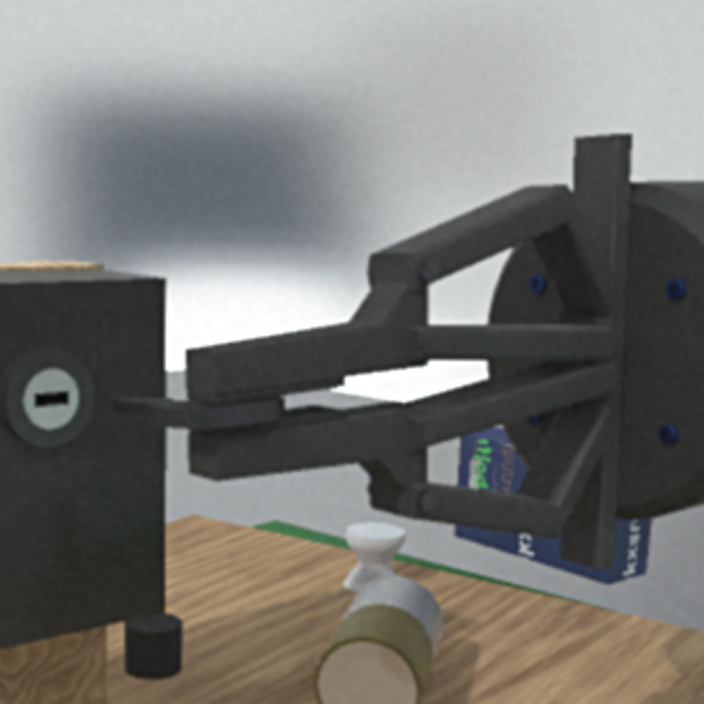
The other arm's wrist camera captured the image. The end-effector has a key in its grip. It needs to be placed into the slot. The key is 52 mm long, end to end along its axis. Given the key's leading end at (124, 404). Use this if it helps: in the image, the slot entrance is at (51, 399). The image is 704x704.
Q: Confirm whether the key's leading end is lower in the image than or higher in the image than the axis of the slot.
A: higher

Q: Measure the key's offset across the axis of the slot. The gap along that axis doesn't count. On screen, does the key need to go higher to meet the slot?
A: No

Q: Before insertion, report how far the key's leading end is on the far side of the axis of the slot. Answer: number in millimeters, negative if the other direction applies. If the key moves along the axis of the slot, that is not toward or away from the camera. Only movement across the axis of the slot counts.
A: 0.0

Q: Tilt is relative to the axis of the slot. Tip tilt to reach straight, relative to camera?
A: 7° toward the camera.

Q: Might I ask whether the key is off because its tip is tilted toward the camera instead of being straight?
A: No

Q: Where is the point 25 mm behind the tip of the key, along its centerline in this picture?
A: (178, 408)

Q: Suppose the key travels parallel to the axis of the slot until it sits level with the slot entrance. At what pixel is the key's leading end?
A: (56, 383)

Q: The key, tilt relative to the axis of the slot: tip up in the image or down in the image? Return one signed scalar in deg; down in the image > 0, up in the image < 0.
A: 5

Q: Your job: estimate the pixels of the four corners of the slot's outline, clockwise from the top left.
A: (34, 393), (68, 390), (68, 404), (34, 407)

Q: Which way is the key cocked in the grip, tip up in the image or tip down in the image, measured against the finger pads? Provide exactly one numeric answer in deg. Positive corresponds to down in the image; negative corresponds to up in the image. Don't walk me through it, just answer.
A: 5

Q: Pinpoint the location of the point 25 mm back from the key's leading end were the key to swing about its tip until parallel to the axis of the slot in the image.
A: (186, 422)

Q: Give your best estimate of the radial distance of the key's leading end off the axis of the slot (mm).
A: 3.8
